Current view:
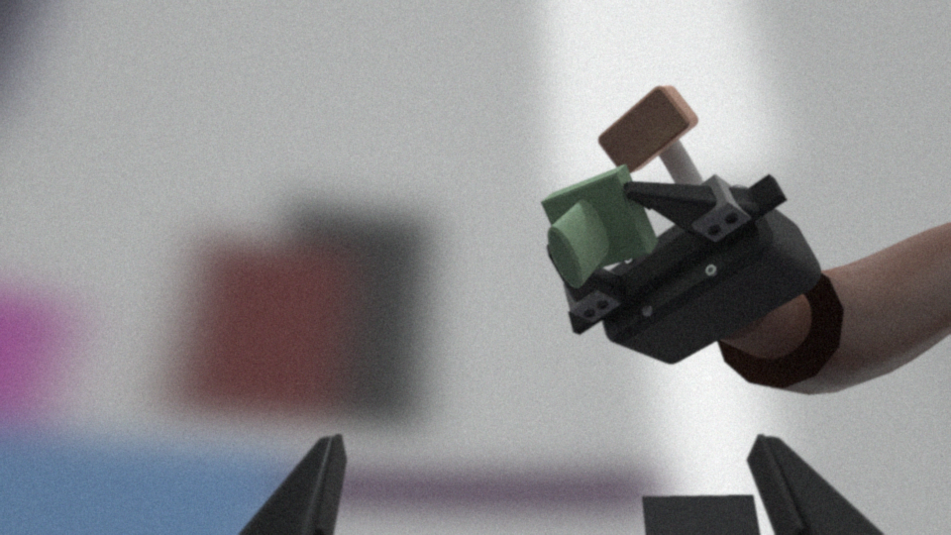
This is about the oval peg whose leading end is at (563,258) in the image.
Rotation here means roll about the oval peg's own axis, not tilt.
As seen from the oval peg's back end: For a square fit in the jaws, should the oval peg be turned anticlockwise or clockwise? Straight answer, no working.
Clockwise

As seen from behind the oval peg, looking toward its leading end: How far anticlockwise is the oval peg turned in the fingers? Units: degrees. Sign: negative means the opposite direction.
17

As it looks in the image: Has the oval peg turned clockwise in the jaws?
Yes

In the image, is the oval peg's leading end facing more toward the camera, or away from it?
Toward
